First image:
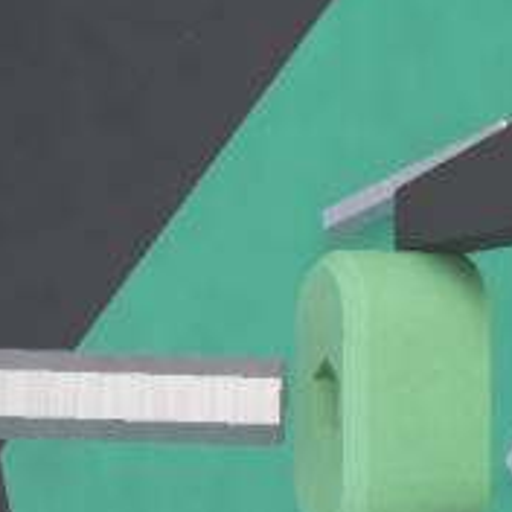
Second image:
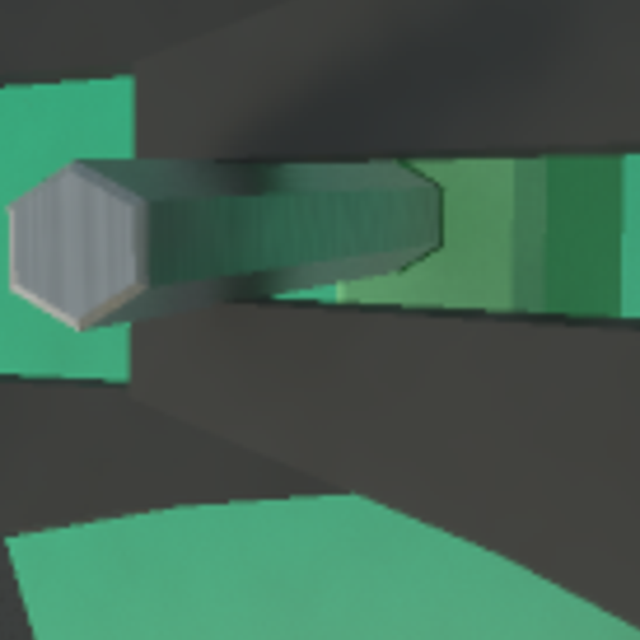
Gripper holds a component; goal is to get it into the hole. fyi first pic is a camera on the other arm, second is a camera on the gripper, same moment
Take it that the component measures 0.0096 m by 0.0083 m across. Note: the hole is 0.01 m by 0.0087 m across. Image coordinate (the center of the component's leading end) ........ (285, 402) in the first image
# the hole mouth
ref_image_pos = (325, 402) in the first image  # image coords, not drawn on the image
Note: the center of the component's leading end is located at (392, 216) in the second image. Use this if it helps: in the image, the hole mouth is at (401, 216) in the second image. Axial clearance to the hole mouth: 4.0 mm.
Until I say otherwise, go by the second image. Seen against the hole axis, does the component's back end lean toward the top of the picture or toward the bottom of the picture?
down
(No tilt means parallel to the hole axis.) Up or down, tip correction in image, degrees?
Down 1.6°
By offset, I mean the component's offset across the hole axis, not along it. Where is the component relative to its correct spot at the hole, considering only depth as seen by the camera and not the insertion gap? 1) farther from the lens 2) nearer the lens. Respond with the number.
2
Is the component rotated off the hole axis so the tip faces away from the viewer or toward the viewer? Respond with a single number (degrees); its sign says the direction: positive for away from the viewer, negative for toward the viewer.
+18.4
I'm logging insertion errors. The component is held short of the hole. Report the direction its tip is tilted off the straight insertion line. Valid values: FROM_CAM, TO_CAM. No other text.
FROM_CAM
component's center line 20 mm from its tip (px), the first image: (99, 396)
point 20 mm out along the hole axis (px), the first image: (142, 404)
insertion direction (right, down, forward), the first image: [0.93, 0.01, 0.37]
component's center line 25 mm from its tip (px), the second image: (310, 224)
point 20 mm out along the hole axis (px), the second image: (266, 212)
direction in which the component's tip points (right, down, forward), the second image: [0.33, 0.03, 0.94]
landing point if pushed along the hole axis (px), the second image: (417, 217)
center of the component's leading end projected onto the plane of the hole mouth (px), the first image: (320, 401)
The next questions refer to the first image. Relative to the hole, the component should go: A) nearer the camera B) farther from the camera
A
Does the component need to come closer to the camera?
Yes.
